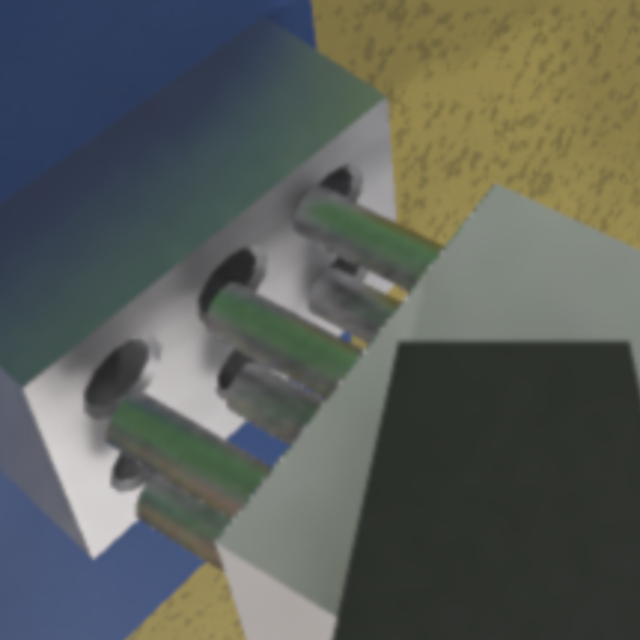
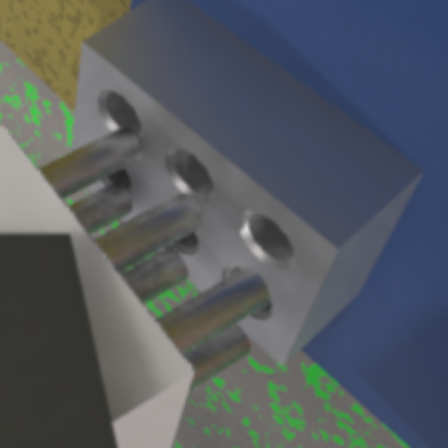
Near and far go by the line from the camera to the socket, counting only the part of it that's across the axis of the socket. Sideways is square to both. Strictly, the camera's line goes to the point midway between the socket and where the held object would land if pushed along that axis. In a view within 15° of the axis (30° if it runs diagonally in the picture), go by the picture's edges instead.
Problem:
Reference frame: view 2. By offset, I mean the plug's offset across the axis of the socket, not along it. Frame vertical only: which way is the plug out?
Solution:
Toward the bottom

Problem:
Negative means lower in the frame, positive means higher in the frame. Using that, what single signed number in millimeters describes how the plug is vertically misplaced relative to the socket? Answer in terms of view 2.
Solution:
-3 mm

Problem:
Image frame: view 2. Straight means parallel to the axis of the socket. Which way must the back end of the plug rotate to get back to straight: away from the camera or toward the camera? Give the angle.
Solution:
Toward the camera, 3°

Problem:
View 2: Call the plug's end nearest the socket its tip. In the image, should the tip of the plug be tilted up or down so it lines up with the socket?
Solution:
up

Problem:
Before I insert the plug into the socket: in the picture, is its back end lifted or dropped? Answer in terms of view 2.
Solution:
Lifted

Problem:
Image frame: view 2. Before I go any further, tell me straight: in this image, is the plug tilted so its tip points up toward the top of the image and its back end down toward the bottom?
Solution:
No
